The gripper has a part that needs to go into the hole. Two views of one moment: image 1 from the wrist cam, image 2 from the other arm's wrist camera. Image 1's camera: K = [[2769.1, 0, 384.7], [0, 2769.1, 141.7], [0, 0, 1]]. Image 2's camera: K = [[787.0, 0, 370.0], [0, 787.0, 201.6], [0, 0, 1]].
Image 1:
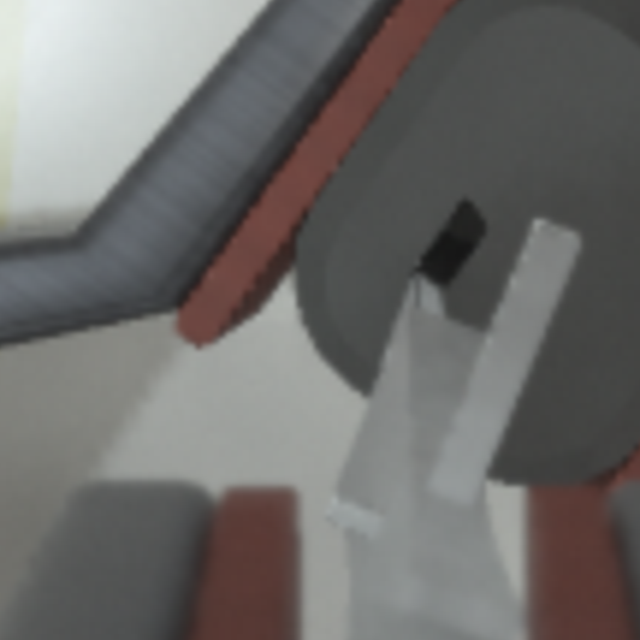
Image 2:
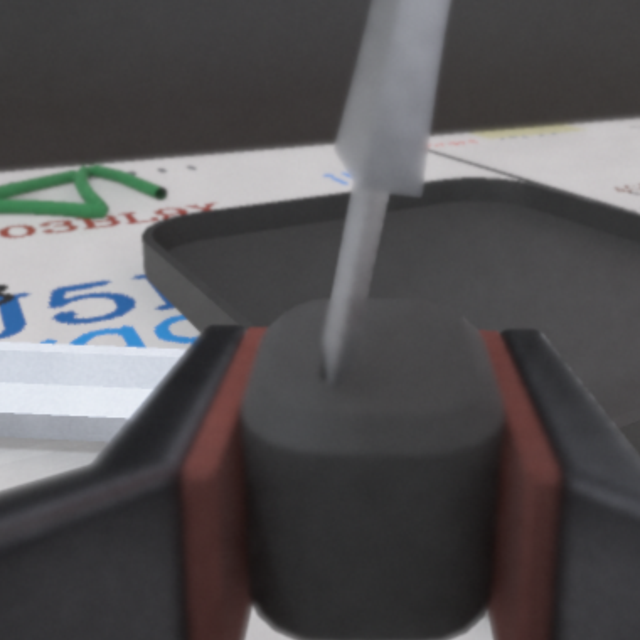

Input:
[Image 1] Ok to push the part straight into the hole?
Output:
Not yet. Swing the part's rear end 7° left and 7° up in the image, pivoting on its leading end. Turn it 13° clockwise, as seen from its rear end. Shift the part 1.6 mm right and 2.4 mm up in the image. Then slide it straight in.

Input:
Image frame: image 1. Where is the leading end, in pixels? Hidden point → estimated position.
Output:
(413, 305)

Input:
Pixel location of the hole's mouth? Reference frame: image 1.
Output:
(451, 248)

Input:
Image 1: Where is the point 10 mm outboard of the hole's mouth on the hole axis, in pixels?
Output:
(422, 283)

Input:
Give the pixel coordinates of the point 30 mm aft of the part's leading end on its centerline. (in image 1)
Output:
(416, 567)

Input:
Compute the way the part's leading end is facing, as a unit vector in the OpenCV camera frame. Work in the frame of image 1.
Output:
[0.01, -0.22, 0.97]

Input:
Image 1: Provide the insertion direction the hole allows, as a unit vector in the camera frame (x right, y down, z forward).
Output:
[0.14, -0.10, 0.99]

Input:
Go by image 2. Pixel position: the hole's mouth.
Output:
(333, 364)

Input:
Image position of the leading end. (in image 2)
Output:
(333, 380)

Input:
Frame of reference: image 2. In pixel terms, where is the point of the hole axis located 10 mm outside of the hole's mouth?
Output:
(333, 227)

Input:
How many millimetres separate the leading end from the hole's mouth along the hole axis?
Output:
0.4 mm

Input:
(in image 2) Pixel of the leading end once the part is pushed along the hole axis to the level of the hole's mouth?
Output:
(333, 386)

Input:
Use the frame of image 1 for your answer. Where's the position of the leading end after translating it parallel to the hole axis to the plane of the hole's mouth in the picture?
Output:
(415, 304)

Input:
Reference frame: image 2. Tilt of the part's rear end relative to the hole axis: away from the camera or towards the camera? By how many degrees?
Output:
towards, 2°
